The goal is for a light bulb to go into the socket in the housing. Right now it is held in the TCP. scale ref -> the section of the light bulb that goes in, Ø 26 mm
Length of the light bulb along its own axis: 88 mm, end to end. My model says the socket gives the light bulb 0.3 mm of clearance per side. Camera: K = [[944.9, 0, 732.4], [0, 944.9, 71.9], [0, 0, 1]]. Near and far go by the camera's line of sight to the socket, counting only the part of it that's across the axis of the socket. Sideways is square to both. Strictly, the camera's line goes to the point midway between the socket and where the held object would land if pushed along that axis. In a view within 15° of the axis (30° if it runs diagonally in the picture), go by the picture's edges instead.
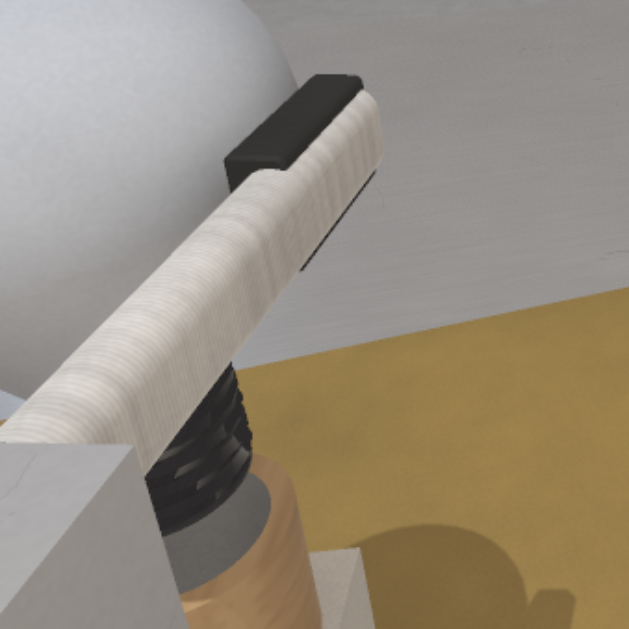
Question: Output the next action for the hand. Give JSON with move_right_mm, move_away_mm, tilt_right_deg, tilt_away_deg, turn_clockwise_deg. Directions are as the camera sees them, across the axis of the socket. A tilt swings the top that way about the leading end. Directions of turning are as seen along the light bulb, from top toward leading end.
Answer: {"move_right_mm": 0.2, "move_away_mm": 0.1, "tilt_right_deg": 0, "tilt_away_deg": 0, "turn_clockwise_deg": 0}
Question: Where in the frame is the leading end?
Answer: [166, 481]
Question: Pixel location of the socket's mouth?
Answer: [182, 529]
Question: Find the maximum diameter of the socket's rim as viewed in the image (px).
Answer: 200
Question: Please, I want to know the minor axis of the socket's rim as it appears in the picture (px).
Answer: 111
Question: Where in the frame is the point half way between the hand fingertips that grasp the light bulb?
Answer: [125, 120]
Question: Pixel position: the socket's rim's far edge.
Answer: [167, 478]
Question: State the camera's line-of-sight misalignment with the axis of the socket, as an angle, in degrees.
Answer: 48
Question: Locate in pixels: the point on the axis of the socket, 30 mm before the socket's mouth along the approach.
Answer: [140, 384]
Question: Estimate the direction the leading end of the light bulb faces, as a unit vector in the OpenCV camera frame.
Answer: [-0.02, 0.92, 0.39]
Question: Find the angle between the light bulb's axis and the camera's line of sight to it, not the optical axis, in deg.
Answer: 50
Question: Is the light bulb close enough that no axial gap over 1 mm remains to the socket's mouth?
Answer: no
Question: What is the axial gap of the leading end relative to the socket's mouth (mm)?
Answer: 11
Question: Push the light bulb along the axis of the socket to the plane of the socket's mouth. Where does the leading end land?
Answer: [181, 530]
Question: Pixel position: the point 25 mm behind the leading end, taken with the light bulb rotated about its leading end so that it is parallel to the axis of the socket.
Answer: [130, 354]
